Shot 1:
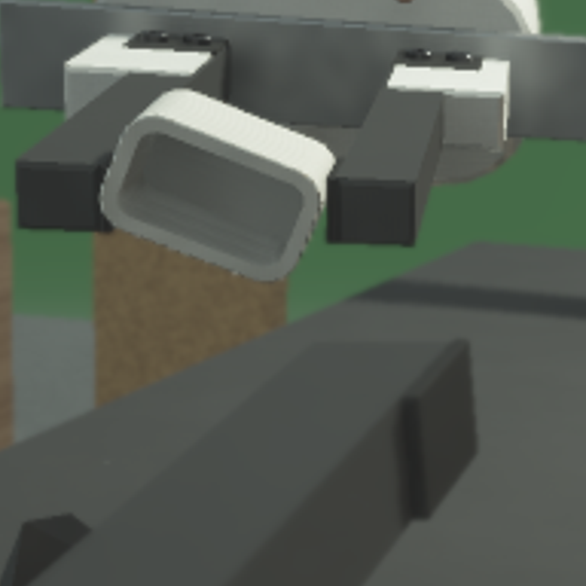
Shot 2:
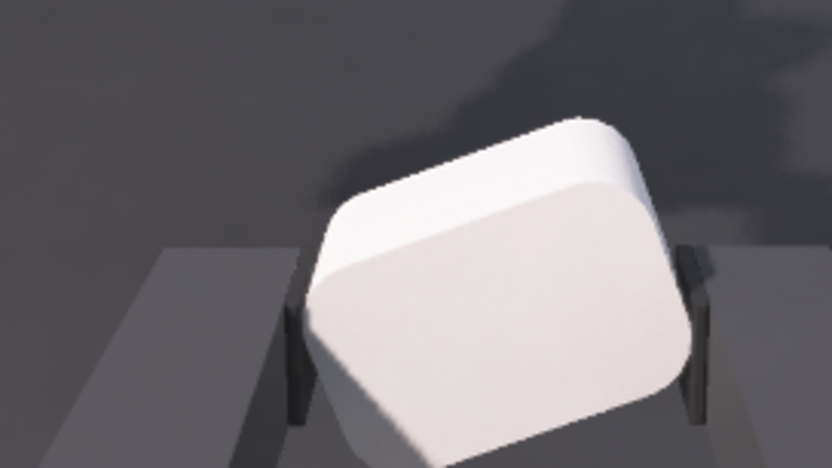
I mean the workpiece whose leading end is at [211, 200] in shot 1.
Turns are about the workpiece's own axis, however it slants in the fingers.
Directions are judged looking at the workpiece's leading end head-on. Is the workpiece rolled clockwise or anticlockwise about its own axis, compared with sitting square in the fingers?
Clockwise

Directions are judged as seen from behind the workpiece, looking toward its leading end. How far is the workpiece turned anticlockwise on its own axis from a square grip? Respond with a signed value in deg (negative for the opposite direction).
20.4

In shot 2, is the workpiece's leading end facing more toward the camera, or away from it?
Away

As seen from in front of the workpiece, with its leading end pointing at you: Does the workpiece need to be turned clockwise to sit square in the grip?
No
